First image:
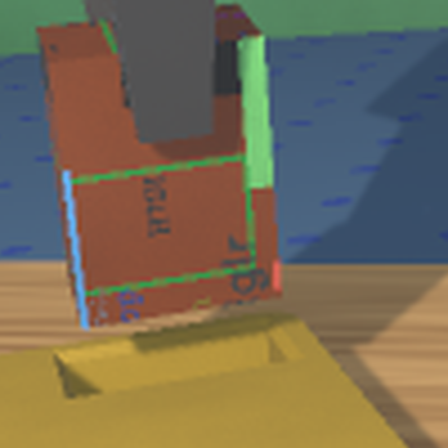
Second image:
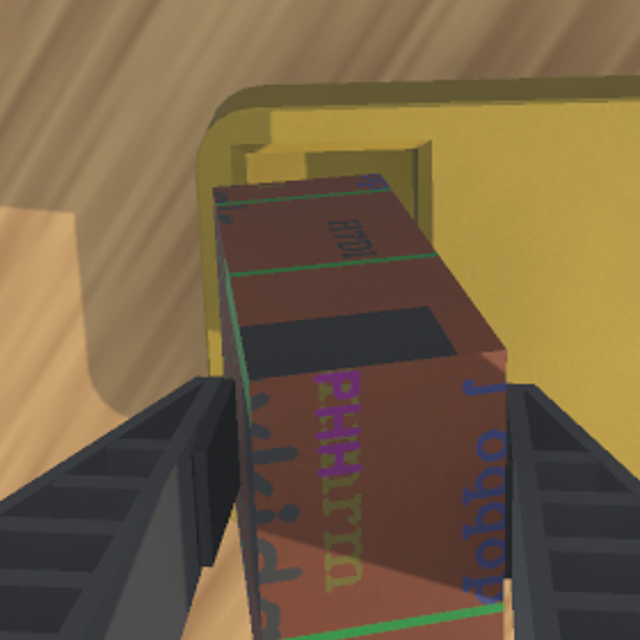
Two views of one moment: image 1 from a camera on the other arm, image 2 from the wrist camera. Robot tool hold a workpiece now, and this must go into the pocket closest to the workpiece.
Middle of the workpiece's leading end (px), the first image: (173, 288)
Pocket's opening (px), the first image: (175, 355)
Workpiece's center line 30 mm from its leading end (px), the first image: (159, 146)
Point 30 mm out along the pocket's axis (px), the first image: (157, 208)
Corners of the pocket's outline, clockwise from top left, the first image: (63, 354), (265, 320), (292, 357), (75, 394)
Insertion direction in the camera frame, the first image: [0.09, 0.97, 0.24]
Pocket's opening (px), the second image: (335, 286)
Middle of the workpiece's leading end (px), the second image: (302, 312)
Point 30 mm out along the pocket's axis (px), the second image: (335, 386)
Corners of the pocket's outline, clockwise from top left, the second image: (244, 157), (418, 152), (421, 406), (257, 412)
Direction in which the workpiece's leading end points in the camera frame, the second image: [-0.20, -0.22, 0.95]
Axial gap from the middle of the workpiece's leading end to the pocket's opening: 12.4 mm
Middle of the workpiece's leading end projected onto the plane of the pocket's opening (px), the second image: (305, 276)
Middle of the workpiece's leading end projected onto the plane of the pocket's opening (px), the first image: (180, 347)

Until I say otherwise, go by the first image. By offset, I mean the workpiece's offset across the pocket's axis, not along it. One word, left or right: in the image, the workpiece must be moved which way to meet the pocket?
left

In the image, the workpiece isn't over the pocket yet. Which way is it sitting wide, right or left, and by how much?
Right, 1.2 mm

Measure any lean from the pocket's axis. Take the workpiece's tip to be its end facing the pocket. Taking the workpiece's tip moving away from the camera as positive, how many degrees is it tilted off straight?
10°

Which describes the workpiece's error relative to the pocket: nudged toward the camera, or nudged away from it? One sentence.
It's nudged away from the camera.

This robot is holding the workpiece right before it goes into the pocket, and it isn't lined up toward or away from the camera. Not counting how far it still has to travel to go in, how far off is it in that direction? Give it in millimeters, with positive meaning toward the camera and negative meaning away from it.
-4.7 mm

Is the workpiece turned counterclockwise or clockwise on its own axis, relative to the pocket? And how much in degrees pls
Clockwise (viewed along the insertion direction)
0°

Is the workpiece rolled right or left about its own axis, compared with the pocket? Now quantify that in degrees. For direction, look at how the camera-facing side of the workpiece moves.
0°

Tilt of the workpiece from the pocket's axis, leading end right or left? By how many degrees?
Left, 1°

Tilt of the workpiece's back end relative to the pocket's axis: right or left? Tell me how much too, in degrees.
Right, 1°

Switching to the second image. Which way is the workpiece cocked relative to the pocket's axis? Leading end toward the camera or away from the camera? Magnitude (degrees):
Away, 1°
